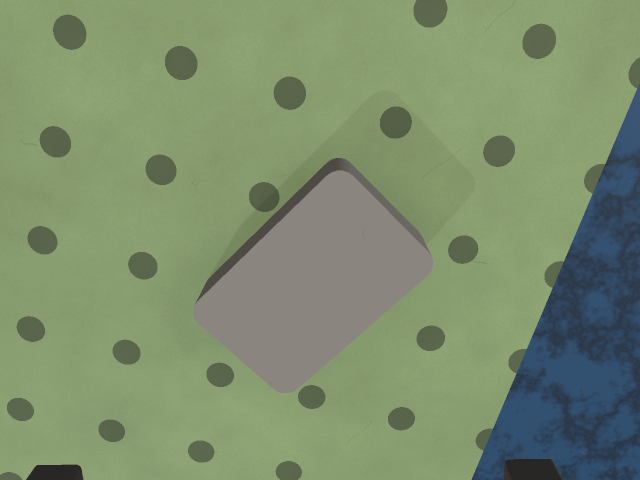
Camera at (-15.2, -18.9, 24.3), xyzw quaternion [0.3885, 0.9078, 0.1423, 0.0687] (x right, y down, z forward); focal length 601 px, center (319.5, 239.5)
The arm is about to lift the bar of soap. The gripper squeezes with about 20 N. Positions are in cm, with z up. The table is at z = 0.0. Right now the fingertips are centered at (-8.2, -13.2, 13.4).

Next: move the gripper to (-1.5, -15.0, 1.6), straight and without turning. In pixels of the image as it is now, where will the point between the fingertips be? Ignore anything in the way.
(172, 355)

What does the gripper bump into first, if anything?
The bar of soap
